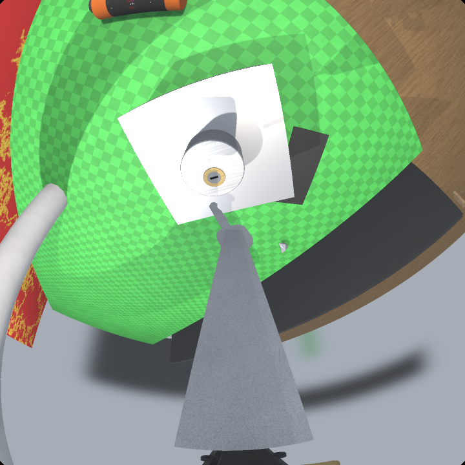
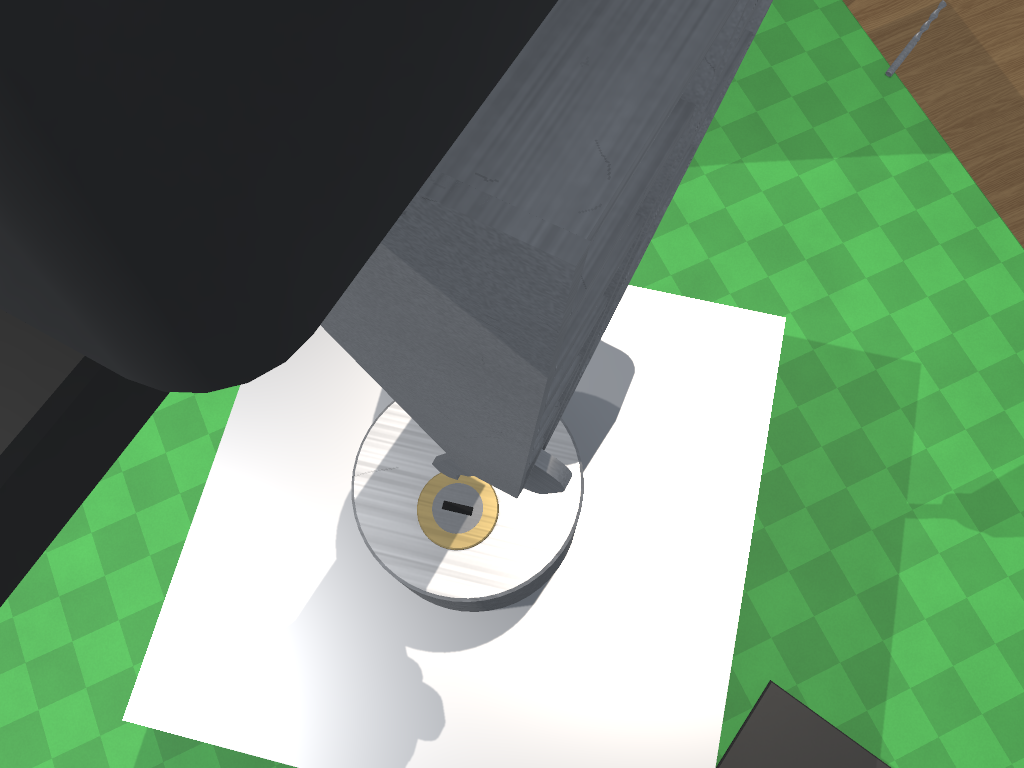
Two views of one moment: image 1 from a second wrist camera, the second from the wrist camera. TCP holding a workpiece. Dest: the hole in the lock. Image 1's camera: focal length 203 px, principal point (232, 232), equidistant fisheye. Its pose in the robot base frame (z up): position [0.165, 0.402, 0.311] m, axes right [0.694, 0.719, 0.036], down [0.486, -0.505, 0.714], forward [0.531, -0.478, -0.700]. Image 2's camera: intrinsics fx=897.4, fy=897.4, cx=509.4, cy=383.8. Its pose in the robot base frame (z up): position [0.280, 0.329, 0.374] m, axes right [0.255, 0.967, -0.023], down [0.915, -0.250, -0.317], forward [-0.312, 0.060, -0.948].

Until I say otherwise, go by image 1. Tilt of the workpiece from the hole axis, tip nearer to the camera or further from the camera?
further
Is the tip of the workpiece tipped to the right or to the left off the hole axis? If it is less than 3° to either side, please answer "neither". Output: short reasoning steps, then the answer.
Tip at (212, 203)
30 mm back along its center line: (226, 225)
If it were straight, that would be at (211, 228)
The difference has a component of 14.9 px to the right
At about 1.37 px/mm, that's 14.9 / 1.37 = 10.9 mm
Its back end leans asin(10.9 / 30) = 21° that way, so its tip points to the left
So: left
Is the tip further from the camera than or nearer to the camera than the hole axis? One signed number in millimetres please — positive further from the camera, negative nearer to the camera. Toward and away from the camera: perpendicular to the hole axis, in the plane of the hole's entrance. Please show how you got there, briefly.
Tip at (212, 203), hole at (214, 177)
Gap along the axis ≈ 44.1 mm
Pushed straight in, it lands at (214, 177)
Its miss has a component of 0.6 px nearer to the camera
Scale that way ≈ 0.85 px/mm
Offset = 0.6 / 0.85 = 0.7 mm
So: -0.7
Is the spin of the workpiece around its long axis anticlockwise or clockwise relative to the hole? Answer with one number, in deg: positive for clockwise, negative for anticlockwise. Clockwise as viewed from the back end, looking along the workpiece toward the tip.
15
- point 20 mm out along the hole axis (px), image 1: (213, 188)
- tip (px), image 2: (445, 470)
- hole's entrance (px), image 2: (457, 508)
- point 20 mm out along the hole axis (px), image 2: (451, 493)
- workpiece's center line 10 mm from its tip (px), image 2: (457, 467)
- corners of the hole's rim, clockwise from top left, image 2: (443, 500), (473, 507), (471, 516), (441, 509)
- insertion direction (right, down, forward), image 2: [0.02, 0.32, 0.95]
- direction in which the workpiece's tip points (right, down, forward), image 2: [-0.31, 0.15, 0.94]
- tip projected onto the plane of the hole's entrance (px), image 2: (460, 506)
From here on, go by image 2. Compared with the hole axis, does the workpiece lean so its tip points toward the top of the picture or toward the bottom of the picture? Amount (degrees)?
up, 9°
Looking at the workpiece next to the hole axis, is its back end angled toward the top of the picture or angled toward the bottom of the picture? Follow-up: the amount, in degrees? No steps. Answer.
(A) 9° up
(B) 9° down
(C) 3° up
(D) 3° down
B
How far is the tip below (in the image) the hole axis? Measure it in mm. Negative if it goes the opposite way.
-0.4
